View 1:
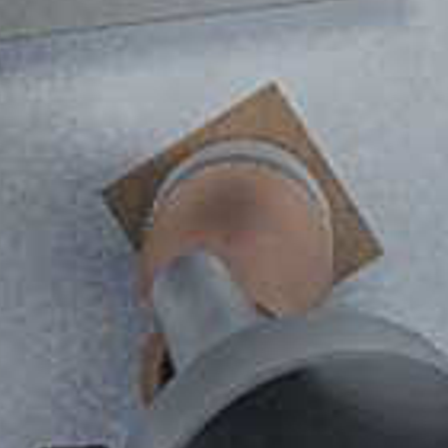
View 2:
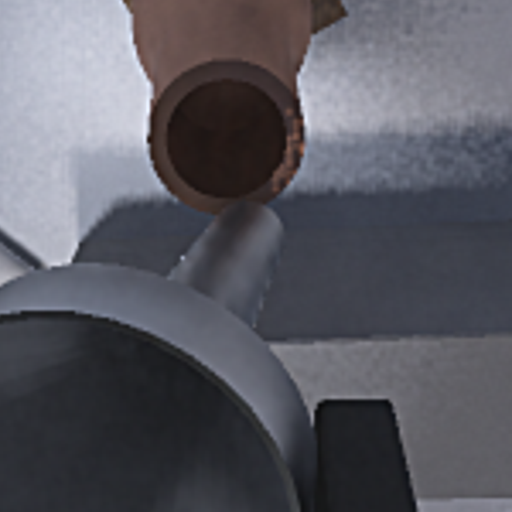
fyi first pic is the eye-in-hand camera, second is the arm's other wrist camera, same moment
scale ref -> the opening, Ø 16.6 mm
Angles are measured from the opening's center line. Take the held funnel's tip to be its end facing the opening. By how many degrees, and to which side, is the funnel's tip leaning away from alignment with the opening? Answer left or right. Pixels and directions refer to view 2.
14 degrees, right

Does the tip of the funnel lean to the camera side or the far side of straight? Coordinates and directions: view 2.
It leans to the far side, by 6°.

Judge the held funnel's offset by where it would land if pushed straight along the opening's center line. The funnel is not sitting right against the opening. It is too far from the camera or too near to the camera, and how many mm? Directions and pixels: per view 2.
Too far from the camera, by 12.6 mm.

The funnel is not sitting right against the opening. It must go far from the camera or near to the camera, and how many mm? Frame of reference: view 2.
Near to the camera, by 12.6 mm.

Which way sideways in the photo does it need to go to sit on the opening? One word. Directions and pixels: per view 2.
left
